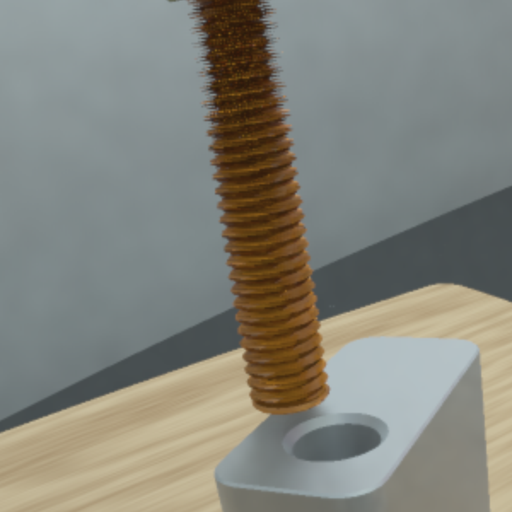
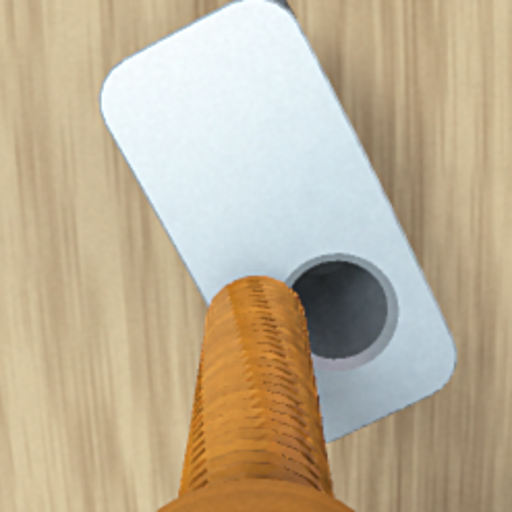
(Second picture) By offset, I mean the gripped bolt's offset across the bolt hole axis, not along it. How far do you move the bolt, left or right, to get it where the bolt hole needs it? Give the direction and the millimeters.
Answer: 16.2 mm right
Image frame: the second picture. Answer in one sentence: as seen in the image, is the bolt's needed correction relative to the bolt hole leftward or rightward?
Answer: Its needed correction is rightward.
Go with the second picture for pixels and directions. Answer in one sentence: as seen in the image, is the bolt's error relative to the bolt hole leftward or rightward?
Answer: Its error is leftward.
